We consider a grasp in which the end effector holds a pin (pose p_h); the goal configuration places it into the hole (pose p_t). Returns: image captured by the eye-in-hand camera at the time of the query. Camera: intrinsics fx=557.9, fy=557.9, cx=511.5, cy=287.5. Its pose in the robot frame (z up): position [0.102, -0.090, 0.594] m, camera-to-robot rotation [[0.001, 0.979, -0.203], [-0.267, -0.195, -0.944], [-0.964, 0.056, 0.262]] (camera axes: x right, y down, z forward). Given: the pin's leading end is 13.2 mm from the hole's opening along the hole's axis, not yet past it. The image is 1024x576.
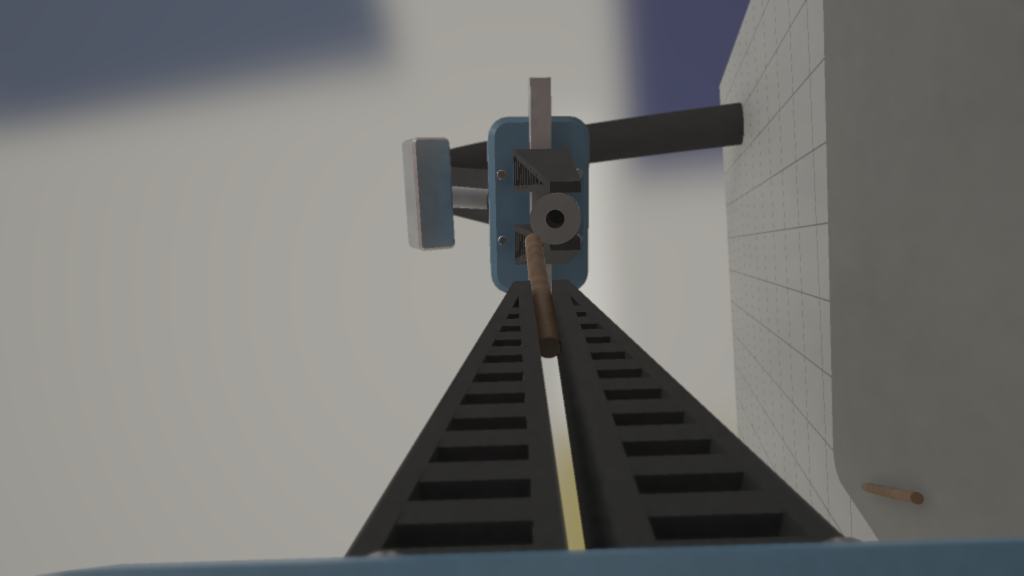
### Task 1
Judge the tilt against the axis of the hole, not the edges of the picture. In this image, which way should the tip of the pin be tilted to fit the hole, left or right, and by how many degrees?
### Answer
Right, 7 degrees

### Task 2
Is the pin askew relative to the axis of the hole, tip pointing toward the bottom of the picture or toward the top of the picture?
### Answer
Up

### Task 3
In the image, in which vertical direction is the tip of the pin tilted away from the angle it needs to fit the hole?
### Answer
Up

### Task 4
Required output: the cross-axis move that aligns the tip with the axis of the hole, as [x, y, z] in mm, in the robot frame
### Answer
[-5.4, 1.2, -6.8]

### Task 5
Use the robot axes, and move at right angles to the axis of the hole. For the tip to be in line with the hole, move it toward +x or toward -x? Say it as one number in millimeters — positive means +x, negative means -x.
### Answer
-5.4

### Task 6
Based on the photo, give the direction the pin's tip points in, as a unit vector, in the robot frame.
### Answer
[-0.57, -0.79, 0.23]

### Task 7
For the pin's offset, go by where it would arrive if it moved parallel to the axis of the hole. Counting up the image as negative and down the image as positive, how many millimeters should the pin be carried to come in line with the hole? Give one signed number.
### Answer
-6.1 mm

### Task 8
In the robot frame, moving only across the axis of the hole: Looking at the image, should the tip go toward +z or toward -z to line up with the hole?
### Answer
-z

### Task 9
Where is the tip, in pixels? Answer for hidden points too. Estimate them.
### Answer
(532, 241)

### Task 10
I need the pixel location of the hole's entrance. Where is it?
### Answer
(555, 219)

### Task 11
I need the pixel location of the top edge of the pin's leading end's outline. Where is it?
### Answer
(533, 233)

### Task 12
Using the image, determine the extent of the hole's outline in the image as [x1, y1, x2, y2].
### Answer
[545, 209, 564, 228]

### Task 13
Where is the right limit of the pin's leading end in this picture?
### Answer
(541, 240)

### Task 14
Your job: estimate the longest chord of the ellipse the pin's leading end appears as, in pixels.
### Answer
17

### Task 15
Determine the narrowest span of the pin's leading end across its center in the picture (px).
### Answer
16

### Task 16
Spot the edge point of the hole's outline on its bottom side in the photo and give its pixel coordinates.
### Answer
(555, 228)

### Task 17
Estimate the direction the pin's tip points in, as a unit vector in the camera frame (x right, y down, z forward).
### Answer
[-0.01, -0.39, 0.92]

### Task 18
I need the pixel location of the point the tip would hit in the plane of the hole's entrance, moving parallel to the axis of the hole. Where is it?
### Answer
(535, 237)
